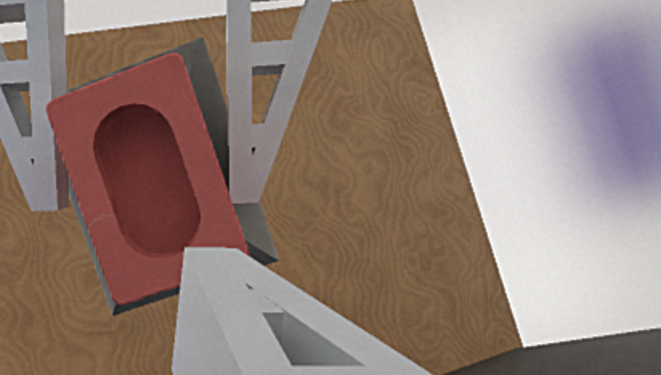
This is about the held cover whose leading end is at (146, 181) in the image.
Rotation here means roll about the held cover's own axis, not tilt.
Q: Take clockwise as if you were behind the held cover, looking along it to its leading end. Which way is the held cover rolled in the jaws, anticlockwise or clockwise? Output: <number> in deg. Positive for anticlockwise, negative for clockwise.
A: -18
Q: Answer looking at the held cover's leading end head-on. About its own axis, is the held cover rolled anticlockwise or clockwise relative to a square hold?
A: anticlockwise
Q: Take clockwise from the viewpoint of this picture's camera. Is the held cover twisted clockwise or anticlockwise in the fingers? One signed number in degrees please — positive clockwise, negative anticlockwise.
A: -18
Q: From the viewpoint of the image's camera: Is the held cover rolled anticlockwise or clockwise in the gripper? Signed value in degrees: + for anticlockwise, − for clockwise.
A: 18
